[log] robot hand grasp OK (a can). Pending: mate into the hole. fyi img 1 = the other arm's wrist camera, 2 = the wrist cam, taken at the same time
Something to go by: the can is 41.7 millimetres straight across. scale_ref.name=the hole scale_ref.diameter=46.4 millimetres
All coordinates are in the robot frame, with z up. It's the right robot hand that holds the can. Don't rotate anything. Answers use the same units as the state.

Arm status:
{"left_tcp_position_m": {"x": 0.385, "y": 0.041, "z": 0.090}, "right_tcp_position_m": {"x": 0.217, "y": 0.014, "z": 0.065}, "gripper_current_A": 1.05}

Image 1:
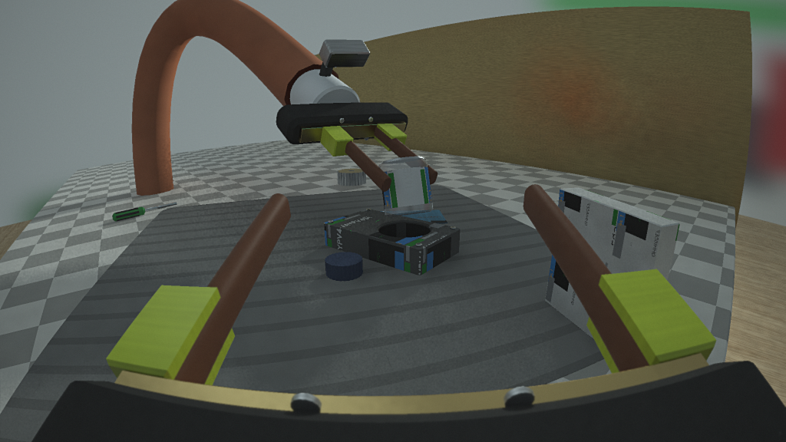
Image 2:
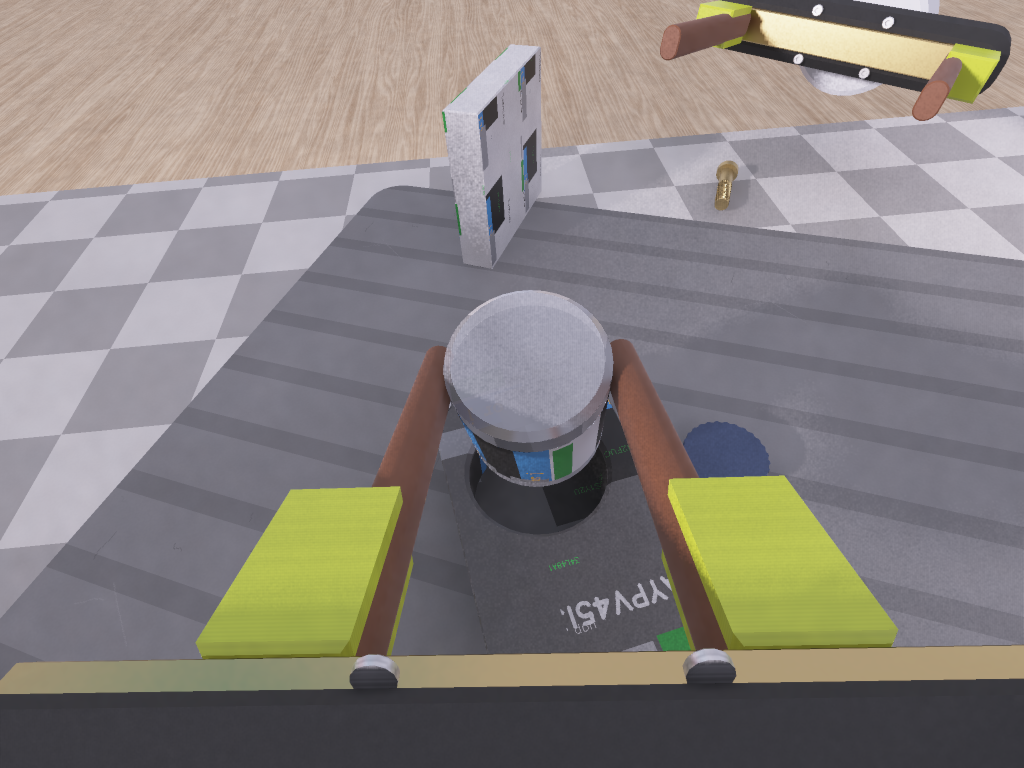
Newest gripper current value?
1.05 A
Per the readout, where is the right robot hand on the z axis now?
0.065
